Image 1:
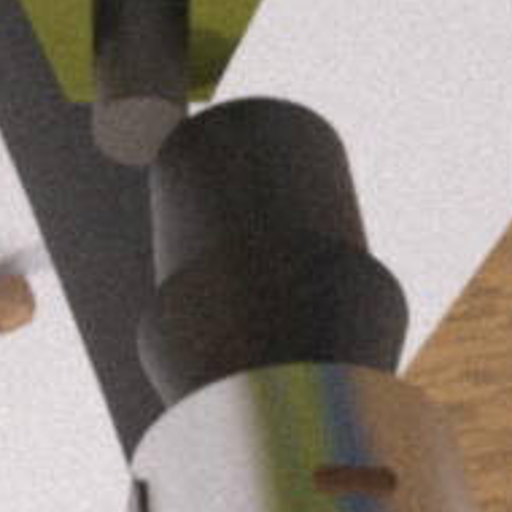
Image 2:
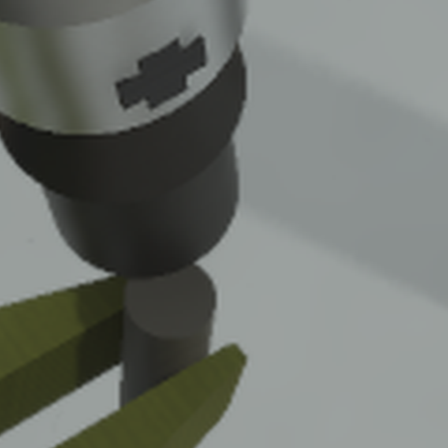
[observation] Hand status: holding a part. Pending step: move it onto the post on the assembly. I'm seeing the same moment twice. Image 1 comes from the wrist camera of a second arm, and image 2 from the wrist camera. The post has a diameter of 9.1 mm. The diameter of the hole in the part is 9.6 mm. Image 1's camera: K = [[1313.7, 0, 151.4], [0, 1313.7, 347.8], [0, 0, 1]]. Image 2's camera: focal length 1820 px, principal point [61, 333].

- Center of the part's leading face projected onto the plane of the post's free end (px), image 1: [248, 163]
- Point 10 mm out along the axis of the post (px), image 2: [175, 248]
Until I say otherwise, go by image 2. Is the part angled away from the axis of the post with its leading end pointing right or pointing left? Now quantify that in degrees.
8° right
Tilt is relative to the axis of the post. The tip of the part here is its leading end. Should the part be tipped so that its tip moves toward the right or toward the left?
Its tip should move toward the left.
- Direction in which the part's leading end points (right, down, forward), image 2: [0.15, 0.37, 0.92]
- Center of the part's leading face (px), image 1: [249, 176]
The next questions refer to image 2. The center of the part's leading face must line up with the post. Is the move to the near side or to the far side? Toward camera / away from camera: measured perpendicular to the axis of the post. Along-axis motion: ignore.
Near side
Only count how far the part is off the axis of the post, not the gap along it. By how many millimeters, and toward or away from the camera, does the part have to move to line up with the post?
10.6 mm toward the camera.
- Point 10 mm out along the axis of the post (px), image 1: [142, 214]
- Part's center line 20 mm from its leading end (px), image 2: [119, 94]
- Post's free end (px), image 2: [170, 297]
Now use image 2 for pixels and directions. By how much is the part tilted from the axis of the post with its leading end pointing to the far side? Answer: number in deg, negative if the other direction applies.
5
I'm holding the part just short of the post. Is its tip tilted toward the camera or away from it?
Away from the camera.
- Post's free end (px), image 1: [141, 132]
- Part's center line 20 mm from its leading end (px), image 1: [271, 325]
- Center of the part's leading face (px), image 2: [144, 192]
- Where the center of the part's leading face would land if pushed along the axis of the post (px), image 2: [144, 200]
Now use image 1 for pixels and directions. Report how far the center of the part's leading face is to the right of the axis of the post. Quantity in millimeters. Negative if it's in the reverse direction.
9.9
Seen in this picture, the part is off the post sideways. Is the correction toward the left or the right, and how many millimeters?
Toward the left, 9.9 mm
